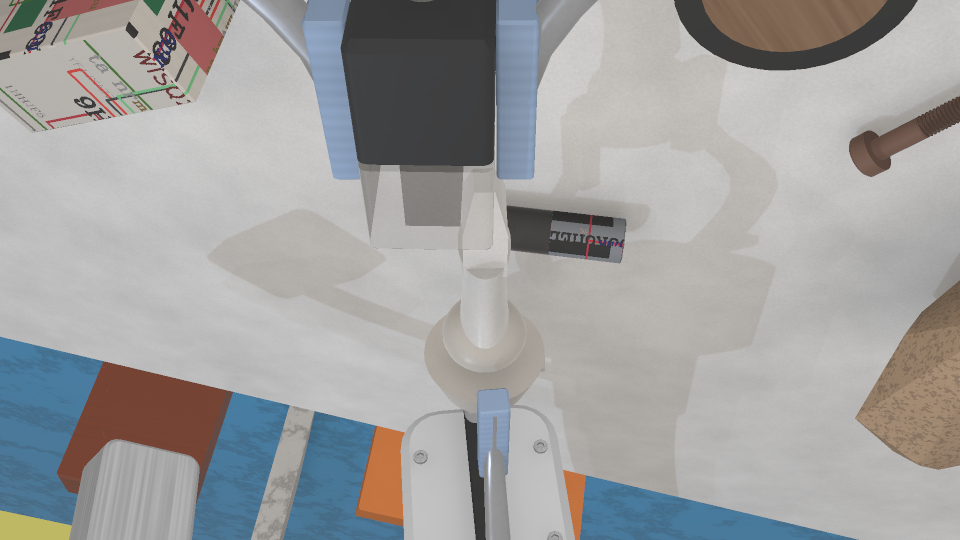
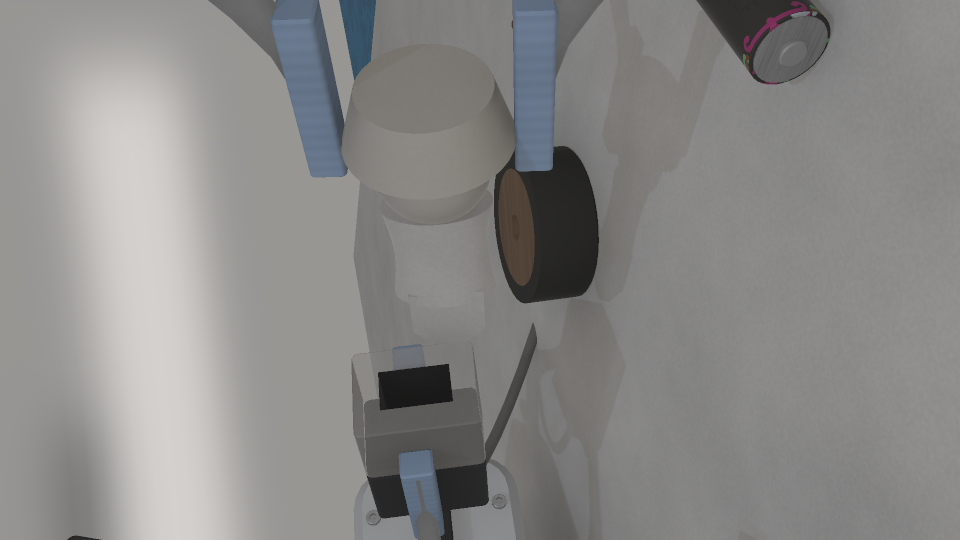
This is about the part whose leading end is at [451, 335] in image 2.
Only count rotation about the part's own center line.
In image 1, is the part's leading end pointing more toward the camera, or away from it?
Toward

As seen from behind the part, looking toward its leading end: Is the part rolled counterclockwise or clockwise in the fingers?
Counterclockwise

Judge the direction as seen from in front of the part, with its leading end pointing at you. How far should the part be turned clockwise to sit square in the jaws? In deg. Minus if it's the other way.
-4

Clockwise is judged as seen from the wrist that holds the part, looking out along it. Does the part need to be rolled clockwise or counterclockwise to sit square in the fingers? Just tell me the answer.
Clockwise

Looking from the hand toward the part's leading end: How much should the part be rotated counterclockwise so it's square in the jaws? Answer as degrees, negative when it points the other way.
-4

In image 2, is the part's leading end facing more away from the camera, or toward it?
Away
